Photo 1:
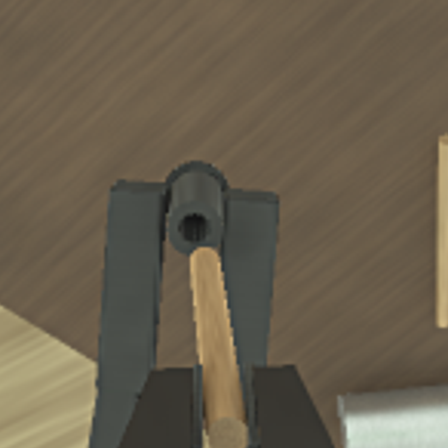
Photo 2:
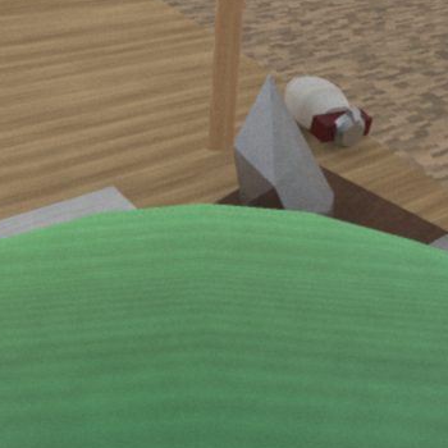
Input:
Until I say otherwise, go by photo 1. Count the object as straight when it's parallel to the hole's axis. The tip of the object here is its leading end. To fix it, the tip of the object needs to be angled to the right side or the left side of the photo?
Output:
It needs to be angled to the right side.
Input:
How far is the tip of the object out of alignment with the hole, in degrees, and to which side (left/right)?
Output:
2 degrees, left
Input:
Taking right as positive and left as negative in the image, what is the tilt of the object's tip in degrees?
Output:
-2°
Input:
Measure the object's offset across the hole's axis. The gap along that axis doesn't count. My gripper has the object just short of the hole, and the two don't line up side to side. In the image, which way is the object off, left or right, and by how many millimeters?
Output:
Right, 1.8 mm
